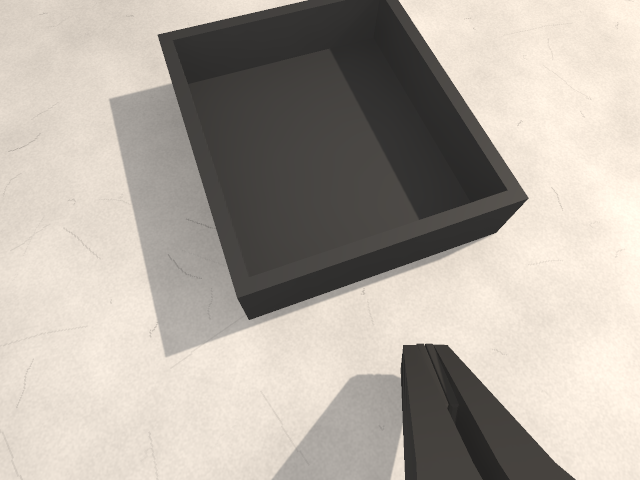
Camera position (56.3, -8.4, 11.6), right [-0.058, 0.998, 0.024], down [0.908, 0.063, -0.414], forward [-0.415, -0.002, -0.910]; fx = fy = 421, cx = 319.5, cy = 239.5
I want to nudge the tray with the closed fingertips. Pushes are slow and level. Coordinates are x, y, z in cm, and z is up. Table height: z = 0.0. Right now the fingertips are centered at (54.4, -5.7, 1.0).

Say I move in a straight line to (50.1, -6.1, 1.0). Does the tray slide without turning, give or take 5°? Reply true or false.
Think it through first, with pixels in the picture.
The push goes from (422, 354) to (401, 202).
In the picture, it goes mostly up.
The center of mass is at (324, 140). Projected to the push's height, it's at (325, 135).
The push's line passes right of the center of mass.
Pushing up, right of the center of mass, turns it counterclockwise.
Answer: false
